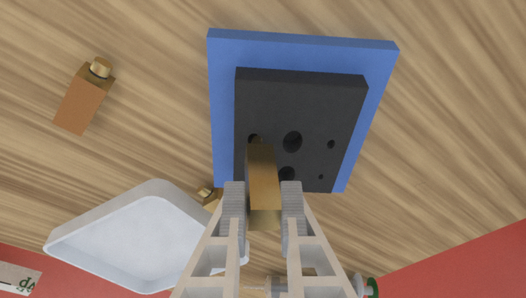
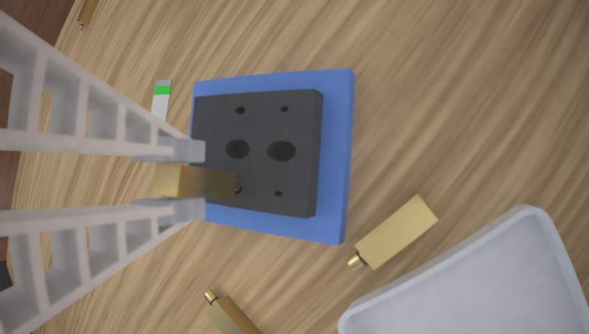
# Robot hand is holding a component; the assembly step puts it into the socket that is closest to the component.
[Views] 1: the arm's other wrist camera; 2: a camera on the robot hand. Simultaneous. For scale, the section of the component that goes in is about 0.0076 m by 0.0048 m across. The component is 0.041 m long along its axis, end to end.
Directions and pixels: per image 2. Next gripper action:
Swing the component's tail end 4.4° down in the image, pivoting on its tip. Turn it 2.1° counterclockwise, as seen from its tail end. Shift the component 1.5 mm down in the image and 0.5 mm away from the camera. Then push it straight in.

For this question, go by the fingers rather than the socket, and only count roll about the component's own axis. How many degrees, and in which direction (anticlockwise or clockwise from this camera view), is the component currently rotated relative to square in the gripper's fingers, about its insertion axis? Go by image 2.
6.6°, clockwise

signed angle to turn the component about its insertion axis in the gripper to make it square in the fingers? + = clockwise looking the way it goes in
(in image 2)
-6.6°

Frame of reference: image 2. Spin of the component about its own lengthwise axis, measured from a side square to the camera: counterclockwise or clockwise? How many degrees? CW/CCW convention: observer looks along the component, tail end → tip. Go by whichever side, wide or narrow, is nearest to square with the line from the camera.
Clockwise, 3.6°

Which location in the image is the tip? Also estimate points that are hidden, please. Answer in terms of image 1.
[256, 141]

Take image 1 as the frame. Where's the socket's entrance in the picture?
[253, 140]

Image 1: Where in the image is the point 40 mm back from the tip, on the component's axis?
[264, 218]

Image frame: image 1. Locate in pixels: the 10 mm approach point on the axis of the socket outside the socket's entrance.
[253, 156]

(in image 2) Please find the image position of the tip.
[234, 185]

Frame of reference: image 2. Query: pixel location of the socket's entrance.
[234, 188]

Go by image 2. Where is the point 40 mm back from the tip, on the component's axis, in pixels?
[168, 178]

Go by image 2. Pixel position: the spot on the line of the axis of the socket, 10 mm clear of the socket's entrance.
[220, 189]

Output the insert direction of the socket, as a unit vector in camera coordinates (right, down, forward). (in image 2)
[0.43, 0.02, 0.90]

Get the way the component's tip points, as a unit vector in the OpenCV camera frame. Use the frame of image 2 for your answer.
[0.42, 0.10, 0.90]

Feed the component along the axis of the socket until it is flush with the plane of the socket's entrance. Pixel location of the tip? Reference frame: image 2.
[235, 185]

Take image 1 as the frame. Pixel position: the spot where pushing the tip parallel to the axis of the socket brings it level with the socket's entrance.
[256, 141]

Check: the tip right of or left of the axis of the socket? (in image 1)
Right

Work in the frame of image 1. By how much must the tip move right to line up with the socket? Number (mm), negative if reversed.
-1.5
